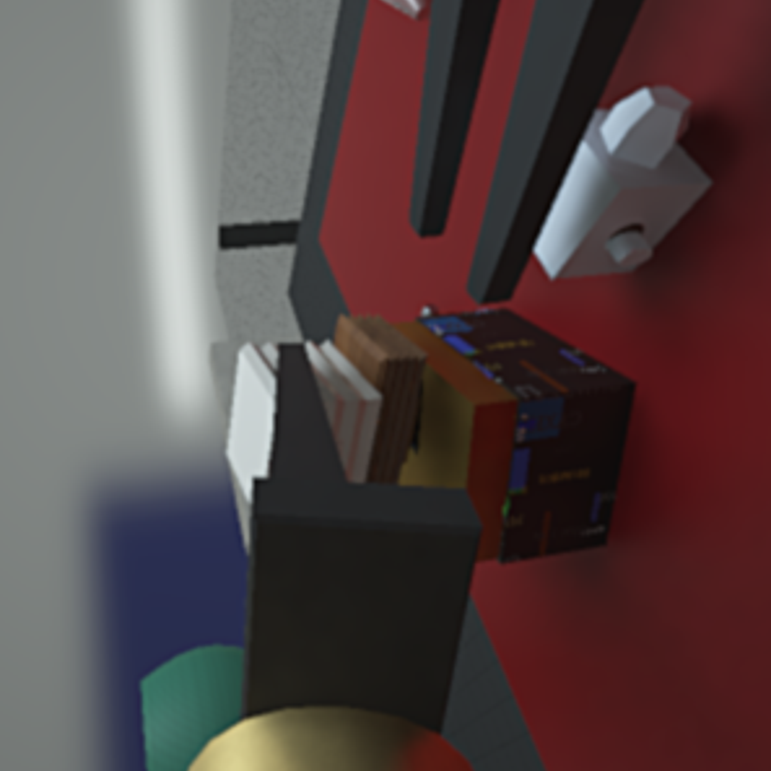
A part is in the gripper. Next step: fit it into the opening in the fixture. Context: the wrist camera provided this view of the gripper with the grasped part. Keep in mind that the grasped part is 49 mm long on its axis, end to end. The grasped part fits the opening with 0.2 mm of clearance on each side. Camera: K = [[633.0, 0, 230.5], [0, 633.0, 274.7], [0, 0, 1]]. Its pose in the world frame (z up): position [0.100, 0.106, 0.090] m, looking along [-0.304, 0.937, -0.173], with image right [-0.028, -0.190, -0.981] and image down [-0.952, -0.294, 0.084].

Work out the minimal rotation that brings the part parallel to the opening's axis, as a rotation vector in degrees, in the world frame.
[-5, -7, 0]
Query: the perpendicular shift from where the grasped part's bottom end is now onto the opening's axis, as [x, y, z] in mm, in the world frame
[2.9, 2.1, 0.0]
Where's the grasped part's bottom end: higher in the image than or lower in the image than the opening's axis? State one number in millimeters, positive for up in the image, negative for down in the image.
-3.5
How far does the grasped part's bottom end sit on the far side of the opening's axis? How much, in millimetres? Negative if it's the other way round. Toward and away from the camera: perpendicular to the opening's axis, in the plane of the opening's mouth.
-0.2
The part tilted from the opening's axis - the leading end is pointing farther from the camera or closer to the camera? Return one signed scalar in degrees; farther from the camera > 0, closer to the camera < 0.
8
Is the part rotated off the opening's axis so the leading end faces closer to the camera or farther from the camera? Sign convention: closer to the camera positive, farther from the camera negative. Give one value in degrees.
-8
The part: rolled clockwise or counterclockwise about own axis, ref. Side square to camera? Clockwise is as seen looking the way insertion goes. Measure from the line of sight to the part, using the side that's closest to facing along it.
Clockwise
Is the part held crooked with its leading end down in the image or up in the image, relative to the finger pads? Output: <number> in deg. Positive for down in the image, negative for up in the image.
5
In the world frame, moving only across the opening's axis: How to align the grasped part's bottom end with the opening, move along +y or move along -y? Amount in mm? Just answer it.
2.1 mm +y
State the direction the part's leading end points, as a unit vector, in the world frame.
[-0.12, 0.09, -0.99]
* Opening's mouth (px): (411, 408)
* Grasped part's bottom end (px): (405, 422)
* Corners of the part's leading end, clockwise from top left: (404, 382), (421, 398), (406, 462), (391, 444)
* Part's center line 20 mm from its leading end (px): (344, 426)
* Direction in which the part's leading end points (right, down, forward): [0.96, 0.01, 0.29]
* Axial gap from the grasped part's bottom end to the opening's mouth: 2.6 mm
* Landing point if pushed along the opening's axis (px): (413, 421)
